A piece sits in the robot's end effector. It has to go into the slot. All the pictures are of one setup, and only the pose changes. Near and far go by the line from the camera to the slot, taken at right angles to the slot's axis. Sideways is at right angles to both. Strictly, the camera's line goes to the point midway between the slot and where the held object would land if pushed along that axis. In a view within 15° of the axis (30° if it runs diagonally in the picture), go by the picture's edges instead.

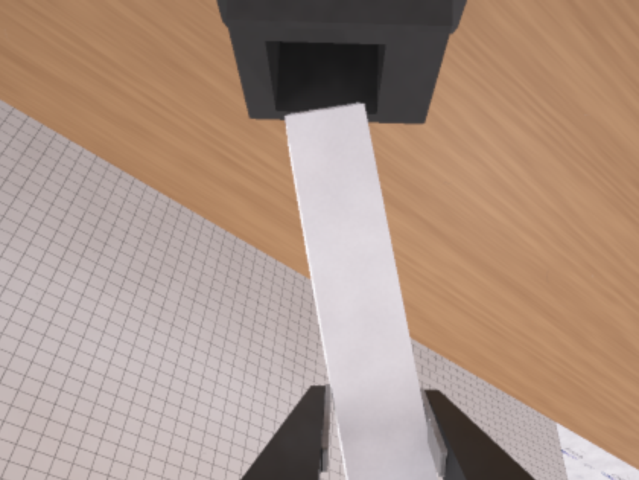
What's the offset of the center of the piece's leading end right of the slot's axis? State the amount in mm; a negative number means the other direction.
0.0

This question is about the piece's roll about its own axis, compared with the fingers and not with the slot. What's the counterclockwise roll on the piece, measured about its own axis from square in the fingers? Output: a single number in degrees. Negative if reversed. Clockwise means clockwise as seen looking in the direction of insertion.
0

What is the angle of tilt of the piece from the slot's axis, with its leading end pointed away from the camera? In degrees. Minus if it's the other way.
0
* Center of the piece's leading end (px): (324, 127)
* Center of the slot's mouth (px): (325, 81)

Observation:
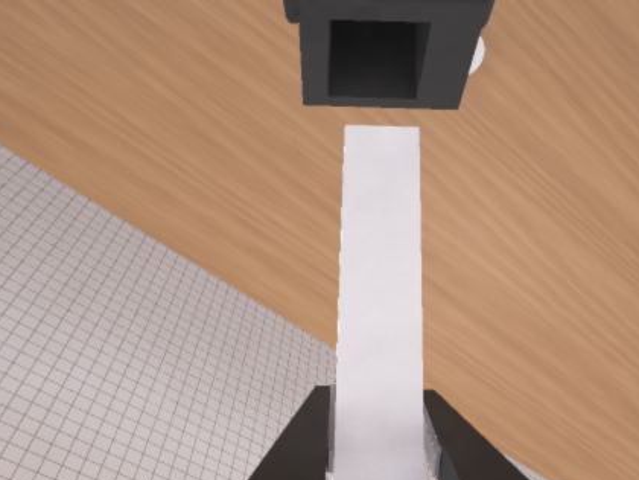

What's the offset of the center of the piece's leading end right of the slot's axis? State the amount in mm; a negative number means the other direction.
1.0

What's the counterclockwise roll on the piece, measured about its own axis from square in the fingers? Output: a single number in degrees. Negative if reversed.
0

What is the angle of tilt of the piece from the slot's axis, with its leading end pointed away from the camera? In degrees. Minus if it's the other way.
0
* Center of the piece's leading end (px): (379, 147)
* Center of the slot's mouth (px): (375, 62)

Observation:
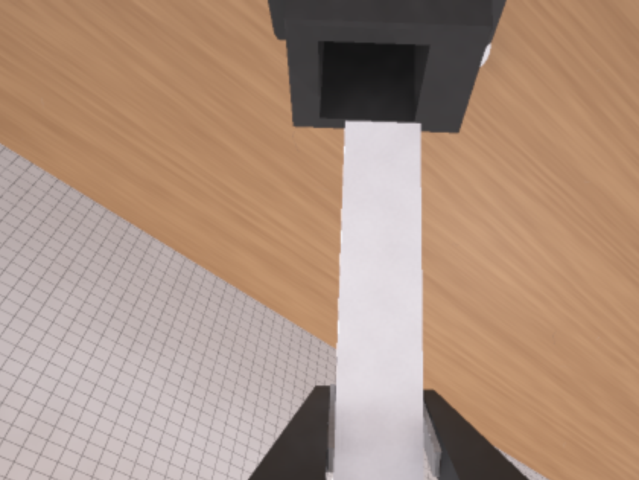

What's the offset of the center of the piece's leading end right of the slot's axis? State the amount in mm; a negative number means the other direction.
2.4

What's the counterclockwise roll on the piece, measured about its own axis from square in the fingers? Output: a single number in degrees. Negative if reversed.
0

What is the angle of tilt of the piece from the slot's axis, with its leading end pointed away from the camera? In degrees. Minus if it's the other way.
0
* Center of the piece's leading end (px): (379, 142)
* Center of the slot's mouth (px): (370, 84)

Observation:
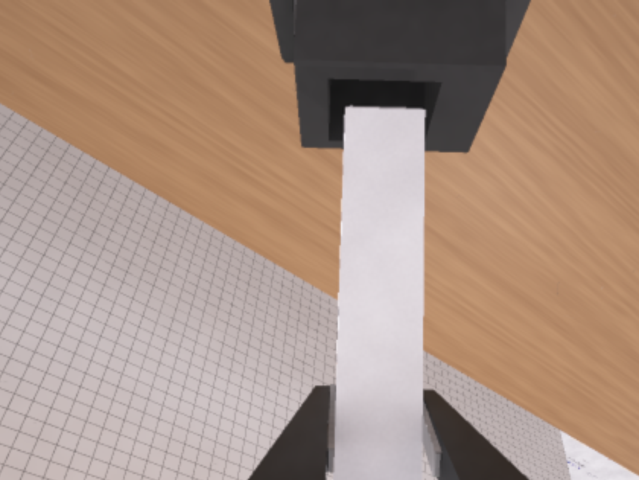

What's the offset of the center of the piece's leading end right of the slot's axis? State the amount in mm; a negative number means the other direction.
0.4

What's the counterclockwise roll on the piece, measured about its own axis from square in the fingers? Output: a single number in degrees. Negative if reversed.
0

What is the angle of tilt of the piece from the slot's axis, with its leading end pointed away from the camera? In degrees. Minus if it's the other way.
0
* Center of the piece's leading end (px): (381, 126)
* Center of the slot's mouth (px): (380, 114)

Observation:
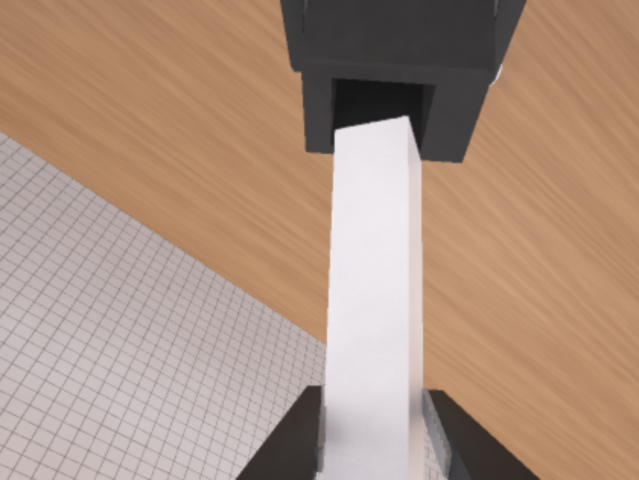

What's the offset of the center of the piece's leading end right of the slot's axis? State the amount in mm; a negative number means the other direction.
0.5

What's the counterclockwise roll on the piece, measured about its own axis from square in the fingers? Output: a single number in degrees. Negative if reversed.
18

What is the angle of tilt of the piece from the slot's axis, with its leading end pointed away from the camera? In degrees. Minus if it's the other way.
0
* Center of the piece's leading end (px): (379, 142)
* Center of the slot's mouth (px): (379, 117)

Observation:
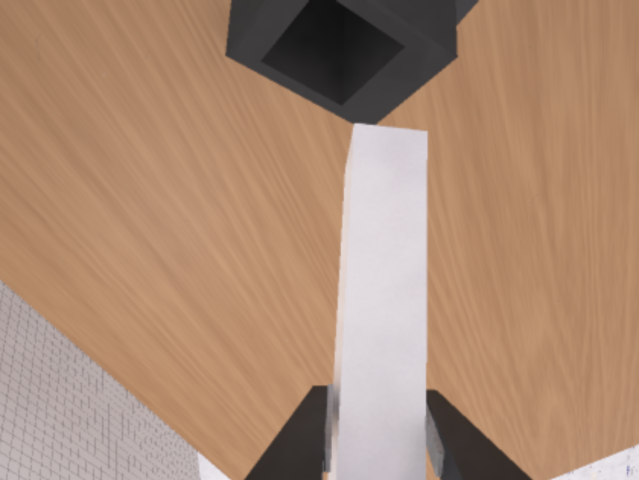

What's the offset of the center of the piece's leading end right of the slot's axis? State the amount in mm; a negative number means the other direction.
12.2

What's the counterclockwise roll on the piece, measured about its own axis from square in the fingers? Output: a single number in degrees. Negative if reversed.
-5

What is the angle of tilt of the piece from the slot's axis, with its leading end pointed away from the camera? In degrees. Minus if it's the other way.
2
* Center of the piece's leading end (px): (384, 148)
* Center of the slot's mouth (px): (331, 54)

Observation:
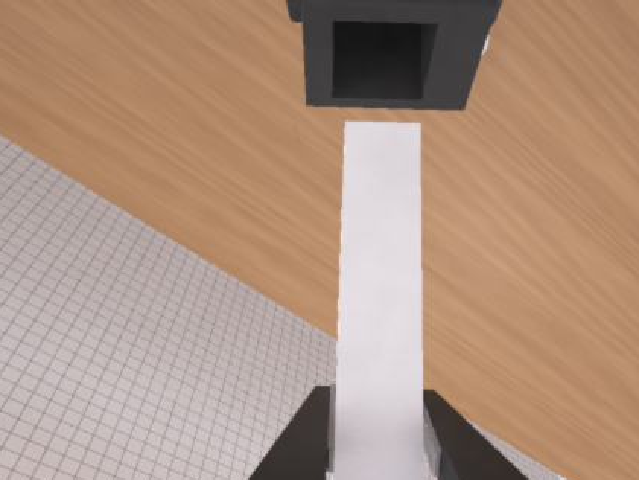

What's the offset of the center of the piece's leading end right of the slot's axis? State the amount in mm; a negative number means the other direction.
0.0

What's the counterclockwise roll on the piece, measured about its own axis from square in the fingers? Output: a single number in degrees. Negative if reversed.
0

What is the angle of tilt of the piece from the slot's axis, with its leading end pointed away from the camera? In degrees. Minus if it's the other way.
0
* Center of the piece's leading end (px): (379, 142)
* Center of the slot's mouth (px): (380, 63)

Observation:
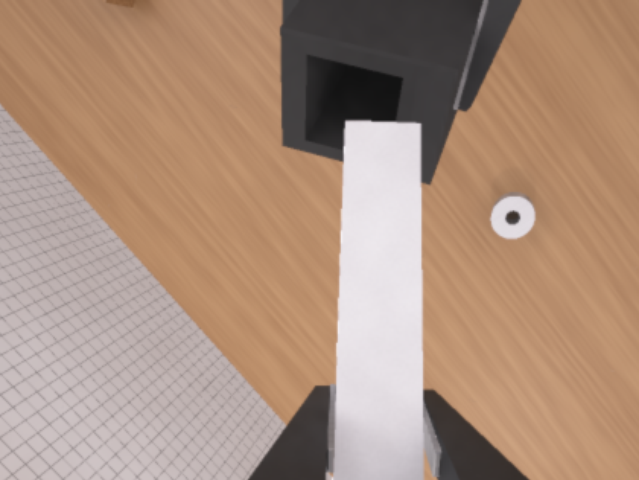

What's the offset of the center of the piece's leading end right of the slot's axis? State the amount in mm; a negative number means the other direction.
9.2

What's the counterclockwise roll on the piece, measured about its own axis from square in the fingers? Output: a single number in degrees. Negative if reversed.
0

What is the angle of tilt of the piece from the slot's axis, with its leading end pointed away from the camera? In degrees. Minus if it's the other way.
-11
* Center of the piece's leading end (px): (379, 142)
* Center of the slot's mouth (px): (350, 111)
